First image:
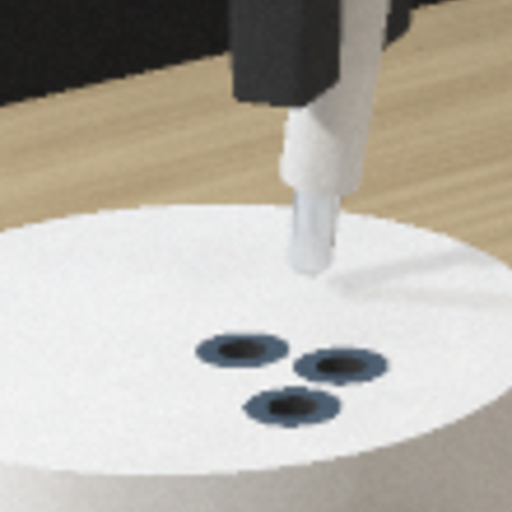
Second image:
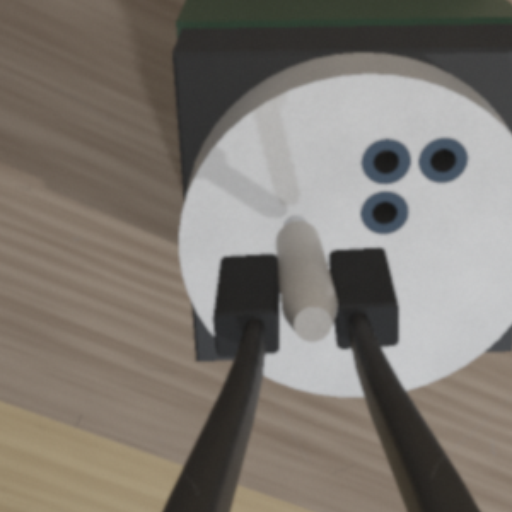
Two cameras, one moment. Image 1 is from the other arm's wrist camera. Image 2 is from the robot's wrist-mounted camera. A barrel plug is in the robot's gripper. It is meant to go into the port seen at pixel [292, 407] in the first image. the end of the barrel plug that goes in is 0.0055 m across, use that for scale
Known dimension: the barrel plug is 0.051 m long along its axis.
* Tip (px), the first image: (307, 268)
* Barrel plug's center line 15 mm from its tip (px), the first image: (325, 143)
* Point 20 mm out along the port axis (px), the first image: (291, 219)
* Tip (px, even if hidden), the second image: (295, 226)
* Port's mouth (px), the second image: (443, 160)
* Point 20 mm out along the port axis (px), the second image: (461, 201)
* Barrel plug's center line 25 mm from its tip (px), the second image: (302, 266)
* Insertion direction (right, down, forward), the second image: [-0.05, -0.40, 0.92]
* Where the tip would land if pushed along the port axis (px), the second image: (294, 220)
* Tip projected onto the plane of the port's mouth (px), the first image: (307, 289)
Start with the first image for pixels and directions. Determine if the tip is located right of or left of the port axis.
Right
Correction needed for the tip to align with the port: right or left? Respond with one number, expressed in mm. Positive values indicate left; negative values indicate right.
2
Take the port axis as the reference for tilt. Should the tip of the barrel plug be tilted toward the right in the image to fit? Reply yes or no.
yes
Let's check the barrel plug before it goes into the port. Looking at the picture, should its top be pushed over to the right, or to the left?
Left
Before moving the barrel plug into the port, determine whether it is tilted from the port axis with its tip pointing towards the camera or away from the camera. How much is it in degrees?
6.7° away
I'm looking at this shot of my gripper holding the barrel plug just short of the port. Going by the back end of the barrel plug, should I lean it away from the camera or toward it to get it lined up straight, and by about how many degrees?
Away from the camera, 6.7°
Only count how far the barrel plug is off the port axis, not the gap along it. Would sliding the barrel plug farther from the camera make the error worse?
Yes
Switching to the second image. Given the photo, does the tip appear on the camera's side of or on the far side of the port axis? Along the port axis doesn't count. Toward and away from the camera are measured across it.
Far side
